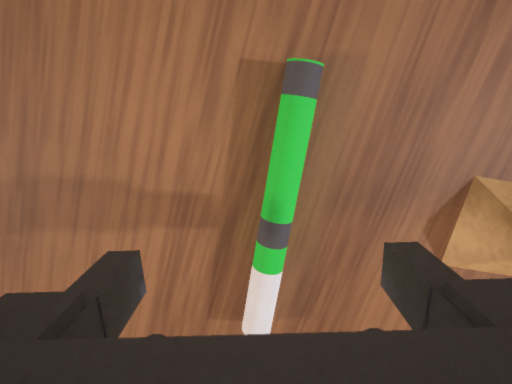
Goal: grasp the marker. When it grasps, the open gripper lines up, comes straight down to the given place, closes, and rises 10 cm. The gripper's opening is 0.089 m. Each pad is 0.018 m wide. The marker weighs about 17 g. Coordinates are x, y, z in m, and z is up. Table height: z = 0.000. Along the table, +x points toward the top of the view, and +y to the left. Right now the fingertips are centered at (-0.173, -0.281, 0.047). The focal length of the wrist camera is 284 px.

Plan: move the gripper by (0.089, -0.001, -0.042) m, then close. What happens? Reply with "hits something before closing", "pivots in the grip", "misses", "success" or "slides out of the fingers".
misses

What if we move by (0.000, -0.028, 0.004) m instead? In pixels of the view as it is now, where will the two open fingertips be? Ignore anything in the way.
(217, 277) and (467, 270)

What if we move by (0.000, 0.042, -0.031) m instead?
(81, 236) and (267, 230)

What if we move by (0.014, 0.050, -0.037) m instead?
(68, 203) and (250, 197)

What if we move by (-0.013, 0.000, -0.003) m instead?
(149, 296) and (374, 289)

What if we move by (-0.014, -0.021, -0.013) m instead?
(206, 284) and (413, 278)

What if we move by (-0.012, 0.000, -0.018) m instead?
(161, 273) and (361, 267)

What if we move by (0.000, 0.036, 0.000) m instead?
(49, 271) and (286, 263)

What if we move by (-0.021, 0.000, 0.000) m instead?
(149, 317) and (375, 310)
